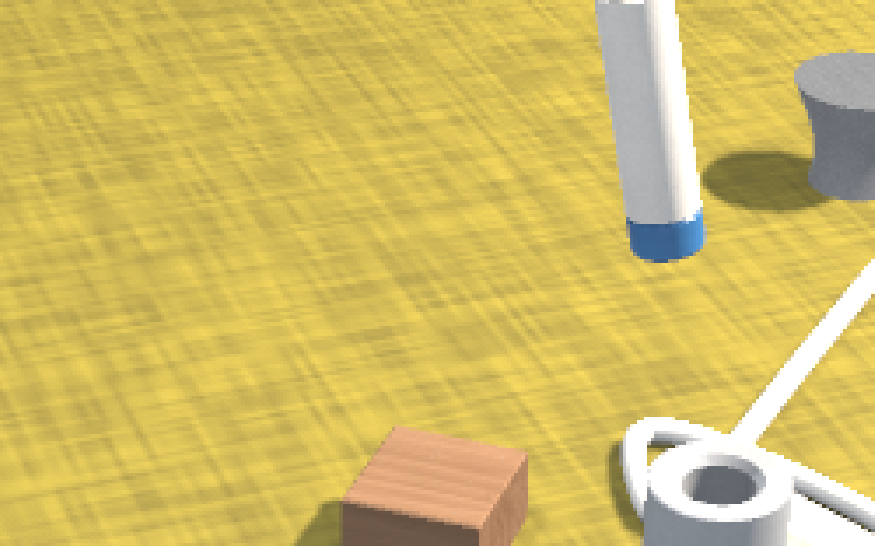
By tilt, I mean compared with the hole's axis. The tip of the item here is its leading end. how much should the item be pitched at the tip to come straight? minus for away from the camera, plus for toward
-4°

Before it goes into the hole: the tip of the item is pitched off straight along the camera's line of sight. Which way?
Toward the lens

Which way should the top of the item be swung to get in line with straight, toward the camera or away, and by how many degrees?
Toward the camera, 4°

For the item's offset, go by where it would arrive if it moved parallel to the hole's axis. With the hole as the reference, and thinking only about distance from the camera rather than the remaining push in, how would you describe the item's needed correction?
Closer to the camera

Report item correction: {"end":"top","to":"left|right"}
{"end":"top","to":"right"}

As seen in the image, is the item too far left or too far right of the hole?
Too far left

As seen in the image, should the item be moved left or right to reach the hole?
Right

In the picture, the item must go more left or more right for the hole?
More right
